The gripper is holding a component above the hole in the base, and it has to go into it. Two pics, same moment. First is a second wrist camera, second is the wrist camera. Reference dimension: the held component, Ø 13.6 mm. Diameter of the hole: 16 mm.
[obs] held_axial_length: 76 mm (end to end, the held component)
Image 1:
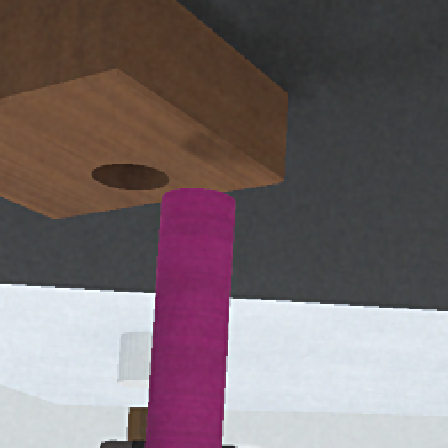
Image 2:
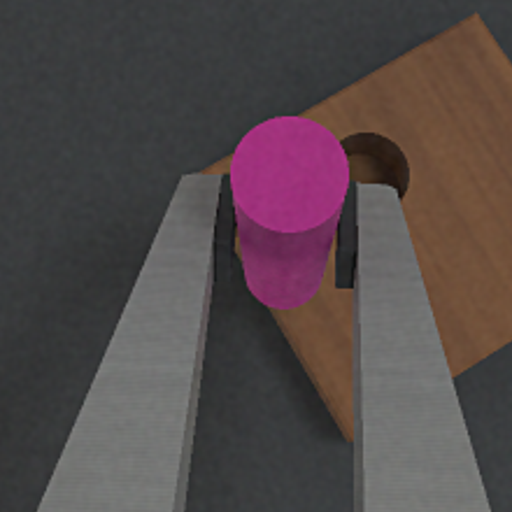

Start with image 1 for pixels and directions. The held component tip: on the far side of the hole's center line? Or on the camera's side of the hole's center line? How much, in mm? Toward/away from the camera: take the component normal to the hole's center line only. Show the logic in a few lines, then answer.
Image 1: tip at (198, 200), hole at (130, 177)
Image 2: tip at (283, 269), hole at (366, 174)
Let g be the gap along the axis, d the offset away from image 1's camera, and s the offset to the right in image 1
s ≈ 13.3 mm
In image 1 it looks 3.1 mm out along the axis: 0.94 g + 0.33 d - 0.01 s = 3.1
In image 2 it looks -19.7 mm out along the axis: 0.22 g + 0.95 d - 0.2 s = -19.7
Solving: g = 10.6 mm, d = -20.4 mm
Answer: 20.4 mm to the camera's side
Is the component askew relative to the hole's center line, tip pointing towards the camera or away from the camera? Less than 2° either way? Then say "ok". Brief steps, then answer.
Tip at (198, 200)
30 mm back along its center line: (188, 362)
If it were straight, that would be at (189, 362)
The difference has a component of 0.0 px away from the camera
At about 0.89 px/mm, that's 0.0 / 0.89 = 0.0 mm
Its rear end leans asin(0.0 / 30) = 0° that way
Answer: ok
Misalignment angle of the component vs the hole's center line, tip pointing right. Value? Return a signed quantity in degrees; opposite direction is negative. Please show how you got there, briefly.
Tip at (198, 200)
30 mm back along its center line: (188, 362)
If it were straight, that would be at (189, 362)
The difference has a component of 1.0 px left
At about 5.6 px/mm, that's 1.0 / 5.6 = 0.2 mm
Its rear end leans asin(0.2 / 30) = 0° that way
Answer: 0
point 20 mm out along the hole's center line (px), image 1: (124, 272)
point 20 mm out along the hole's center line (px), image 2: (374, 148)
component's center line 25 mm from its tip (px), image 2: (285, 245)
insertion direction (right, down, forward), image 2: [-0.04, 0.29, 0.96]
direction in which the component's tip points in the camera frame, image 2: [-0.04, 0.29, 0.96]
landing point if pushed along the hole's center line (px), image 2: (283, 277)
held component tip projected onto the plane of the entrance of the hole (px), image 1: (201, 145)
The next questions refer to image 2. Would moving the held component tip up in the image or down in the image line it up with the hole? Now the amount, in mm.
19.1 mm up
